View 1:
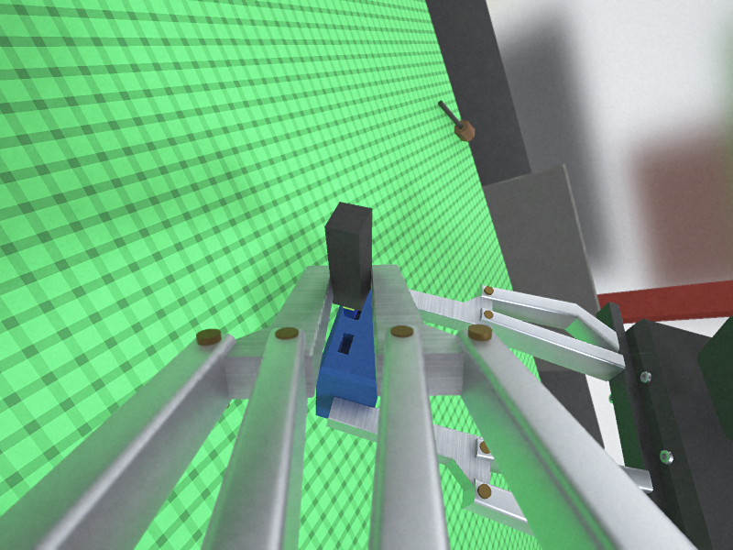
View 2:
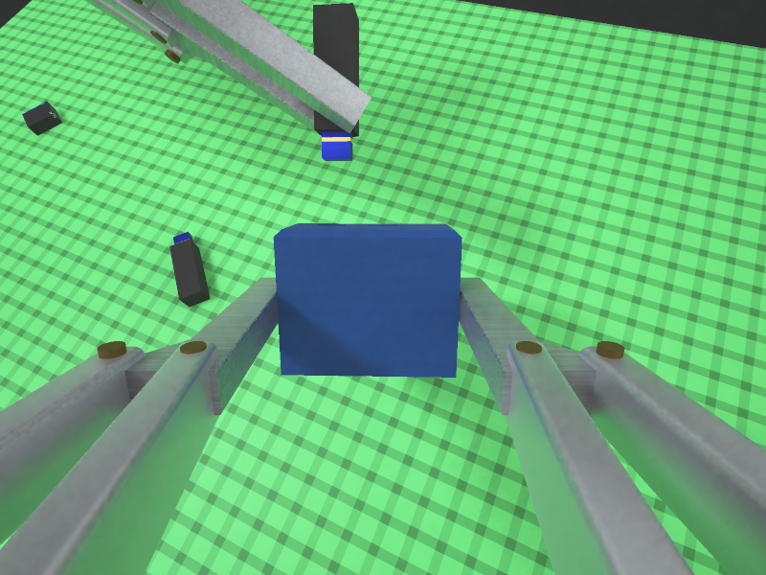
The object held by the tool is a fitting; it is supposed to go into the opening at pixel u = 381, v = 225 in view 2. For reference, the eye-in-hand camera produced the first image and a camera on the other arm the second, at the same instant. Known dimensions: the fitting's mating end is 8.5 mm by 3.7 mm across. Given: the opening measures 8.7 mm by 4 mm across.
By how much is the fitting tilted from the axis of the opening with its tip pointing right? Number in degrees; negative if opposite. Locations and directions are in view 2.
-1
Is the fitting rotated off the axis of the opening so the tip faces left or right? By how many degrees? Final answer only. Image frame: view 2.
Left, 1°
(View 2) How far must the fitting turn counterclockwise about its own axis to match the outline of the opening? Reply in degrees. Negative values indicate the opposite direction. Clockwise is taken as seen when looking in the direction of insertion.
5
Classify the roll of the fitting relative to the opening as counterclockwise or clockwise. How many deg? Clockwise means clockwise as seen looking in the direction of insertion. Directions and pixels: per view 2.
Clockwise, 5°
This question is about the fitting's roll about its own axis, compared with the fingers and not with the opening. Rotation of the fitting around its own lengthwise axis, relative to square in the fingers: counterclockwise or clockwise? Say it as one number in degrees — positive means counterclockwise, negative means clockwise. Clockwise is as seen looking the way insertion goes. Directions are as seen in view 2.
-19
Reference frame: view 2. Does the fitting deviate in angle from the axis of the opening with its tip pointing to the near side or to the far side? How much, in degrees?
Near side, 6°
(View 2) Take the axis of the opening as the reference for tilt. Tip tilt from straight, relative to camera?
6° toward the camera.
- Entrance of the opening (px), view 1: [356, 310]
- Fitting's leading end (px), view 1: [353, 308]
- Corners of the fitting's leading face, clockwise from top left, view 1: [352, 298], [362, 301], [354, 318], [344, 316]
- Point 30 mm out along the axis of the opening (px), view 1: [363, 259]
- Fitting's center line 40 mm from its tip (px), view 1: [349, 218]
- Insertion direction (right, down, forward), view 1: [-0.10, 0.65, 0.76]
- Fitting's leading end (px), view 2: [337, 159]
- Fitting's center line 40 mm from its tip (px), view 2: [336, 15]
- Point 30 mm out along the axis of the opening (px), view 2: [382, 121]
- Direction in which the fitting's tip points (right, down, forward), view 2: [-0.01, 0.99, 0.12]
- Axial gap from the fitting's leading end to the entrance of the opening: 19.2 mm
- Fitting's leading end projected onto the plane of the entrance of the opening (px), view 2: [338, 225]
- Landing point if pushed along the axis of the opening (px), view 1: [349, 338]
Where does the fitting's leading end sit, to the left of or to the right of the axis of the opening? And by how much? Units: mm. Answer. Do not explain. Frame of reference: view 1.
Left, 1.2 mm
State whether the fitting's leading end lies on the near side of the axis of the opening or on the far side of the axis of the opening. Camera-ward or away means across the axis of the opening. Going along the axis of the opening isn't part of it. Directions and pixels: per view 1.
Near side
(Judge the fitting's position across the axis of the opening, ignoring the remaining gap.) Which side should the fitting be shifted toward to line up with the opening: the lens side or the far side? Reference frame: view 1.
the far side
